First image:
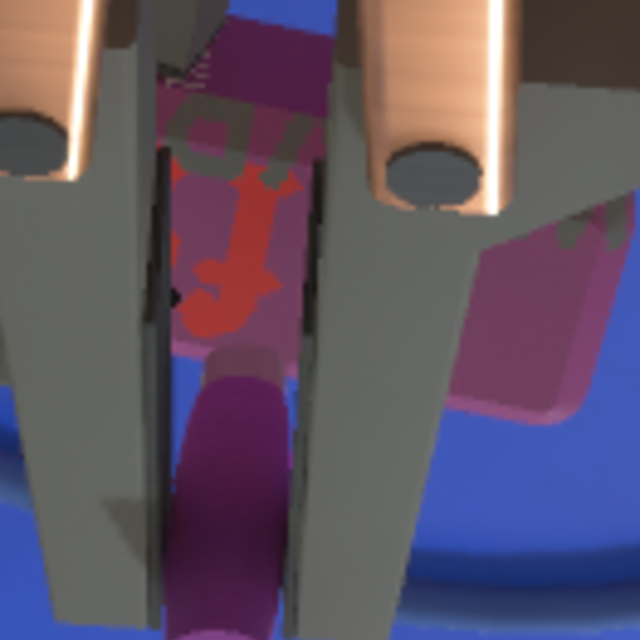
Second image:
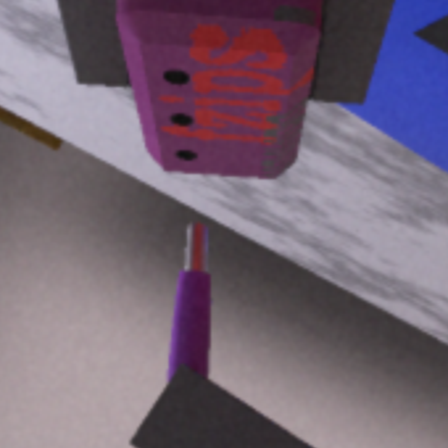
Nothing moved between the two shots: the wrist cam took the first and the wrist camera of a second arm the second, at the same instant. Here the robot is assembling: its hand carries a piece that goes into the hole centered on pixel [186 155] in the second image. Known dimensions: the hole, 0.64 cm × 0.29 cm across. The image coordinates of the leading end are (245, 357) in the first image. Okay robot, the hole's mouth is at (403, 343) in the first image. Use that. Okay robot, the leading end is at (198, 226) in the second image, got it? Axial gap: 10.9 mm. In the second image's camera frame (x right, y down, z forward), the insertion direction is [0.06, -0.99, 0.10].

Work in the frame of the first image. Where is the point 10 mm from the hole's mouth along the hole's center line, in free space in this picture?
(401, 414)
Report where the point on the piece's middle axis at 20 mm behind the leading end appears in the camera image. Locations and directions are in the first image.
(229, 513)
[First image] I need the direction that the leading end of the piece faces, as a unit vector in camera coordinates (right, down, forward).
[0.02, -0.67, 0.74]
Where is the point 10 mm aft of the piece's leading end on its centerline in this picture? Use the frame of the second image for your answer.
(192, 308)
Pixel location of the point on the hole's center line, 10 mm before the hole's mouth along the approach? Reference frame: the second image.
(180, 232)
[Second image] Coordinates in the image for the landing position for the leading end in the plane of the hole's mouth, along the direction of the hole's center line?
(204, 136)
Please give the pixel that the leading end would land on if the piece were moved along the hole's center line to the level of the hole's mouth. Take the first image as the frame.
(252, 280)
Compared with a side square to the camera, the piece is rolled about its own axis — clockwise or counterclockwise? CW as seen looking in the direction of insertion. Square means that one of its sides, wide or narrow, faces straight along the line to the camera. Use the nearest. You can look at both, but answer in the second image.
counterclockwise
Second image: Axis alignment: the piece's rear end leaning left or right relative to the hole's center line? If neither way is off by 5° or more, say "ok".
ok
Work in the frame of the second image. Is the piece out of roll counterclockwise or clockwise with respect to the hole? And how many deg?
11.9° counterclockwise
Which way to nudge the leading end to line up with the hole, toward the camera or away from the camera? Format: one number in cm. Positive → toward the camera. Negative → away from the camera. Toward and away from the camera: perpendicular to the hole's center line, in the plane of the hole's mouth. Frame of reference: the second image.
-1.15
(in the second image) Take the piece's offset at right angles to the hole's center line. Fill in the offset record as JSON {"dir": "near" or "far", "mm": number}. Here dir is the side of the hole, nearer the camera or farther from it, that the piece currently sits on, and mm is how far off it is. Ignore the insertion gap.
{"dir": "near", "mm": 11.5}
